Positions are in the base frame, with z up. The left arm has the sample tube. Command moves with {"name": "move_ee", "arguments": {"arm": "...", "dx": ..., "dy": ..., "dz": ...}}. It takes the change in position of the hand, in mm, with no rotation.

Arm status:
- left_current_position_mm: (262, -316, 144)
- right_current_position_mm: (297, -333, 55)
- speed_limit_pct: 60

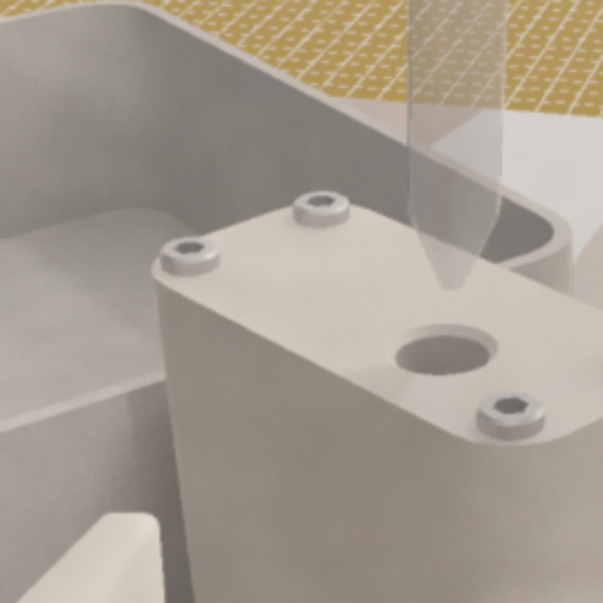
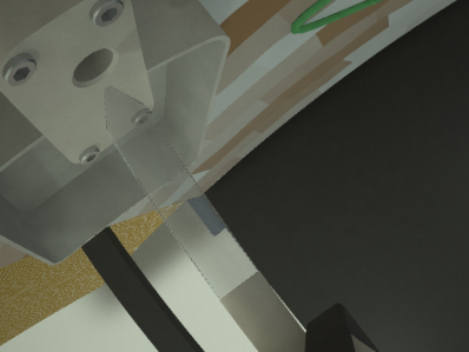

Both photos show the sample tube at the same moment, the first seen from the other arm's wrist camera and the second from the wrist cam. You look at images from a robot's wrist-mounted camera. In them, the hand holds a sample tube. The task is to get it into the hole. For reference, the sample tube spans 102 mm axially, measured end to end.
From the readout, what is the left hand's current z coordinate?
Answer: 144 mm
